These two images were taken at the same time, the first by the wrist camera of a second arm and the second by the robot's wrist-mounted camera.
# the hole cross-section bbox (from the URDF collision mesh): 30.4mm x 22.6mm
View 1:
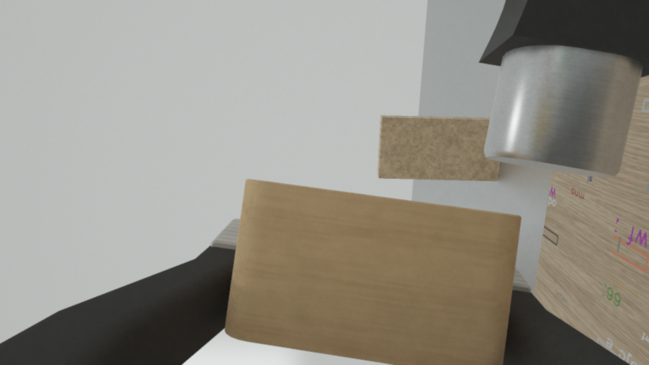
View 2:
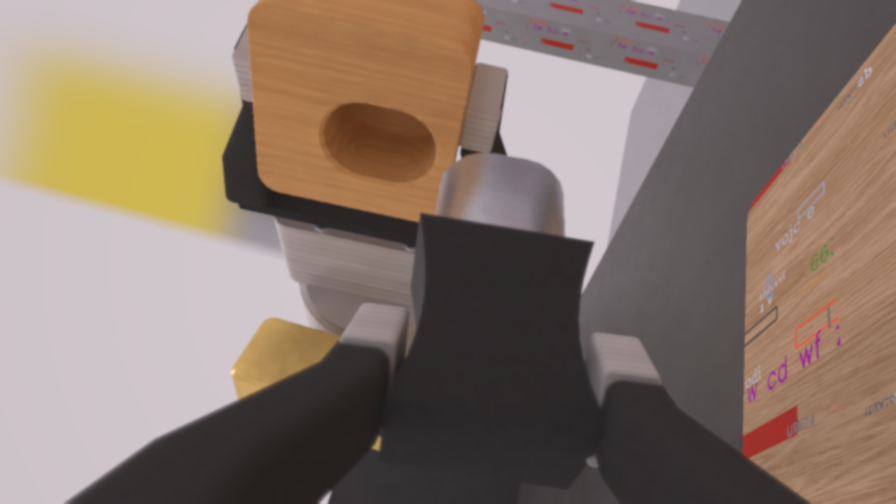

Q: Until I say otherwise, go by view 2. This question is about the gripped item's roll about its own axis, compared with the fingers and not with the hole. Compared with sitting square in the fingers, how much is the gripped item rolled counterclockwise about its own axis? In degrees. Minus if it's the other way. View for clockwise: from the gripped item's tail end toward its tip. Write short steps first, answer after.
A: Across its tip, its midline runs from (444, 180) to (557, 199)
Square in the fingers, that would run from (444, 184) to (559, 196)
So it's rolled about 5° clockwise
Answer: -5
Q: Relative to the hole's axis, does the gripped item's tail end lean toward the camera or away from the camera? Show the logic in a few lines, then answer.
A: If it were straight, the gripped item would be seen about 36° from end-on
It's seen about 41° from end-on
Its tail end leans 41 - 36 = 5° away from the camera, so its tip points toward the camera
Answer: Away
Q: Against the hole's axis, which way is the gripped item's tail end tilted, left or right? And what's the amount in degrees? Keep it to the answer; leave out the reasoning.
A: Right, 3°
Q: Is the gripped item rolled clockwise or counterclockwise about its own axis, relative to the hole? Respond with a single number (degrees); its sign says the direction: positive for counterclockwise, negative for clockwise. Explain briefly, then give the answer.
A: Across its tip, its midline runs from (444, 180) to (557, 199)
Matched to the hole, that would run from (444, 179) to (557, 200)
So it's rolled about 1° counterclockwise
Answer: 1
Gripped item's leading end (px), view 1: (547, 167)
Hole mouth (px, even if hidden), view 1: (404, 201)
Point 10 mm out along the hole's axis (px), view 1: (409, 159)
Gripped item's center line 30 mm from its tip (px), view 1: (573, 41)
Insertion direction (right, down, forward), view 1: [-0.14, 0.99, -0.02]
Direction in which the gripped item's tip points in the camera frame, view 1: [-0.18, 0.98, 0.06]
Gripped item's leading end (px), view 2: (501, 190)
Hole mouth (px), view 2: (378, 146)
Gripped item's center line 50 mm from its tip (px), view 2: (490, 364)
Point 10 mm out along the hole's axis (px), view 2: (370, 167)
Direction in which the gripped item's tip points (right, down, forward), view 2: [0.10, -0.74, 0.66]
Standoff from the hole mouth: 12.9 mm
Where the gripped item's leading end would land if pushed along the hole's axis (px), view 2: (505, 160)
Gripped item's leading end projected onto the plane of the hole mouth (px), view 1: (540, 220)
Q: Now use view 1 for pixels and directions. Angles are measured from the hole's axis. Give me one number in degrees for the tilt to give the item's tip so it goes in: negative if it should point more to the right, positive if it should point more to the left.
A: -4°
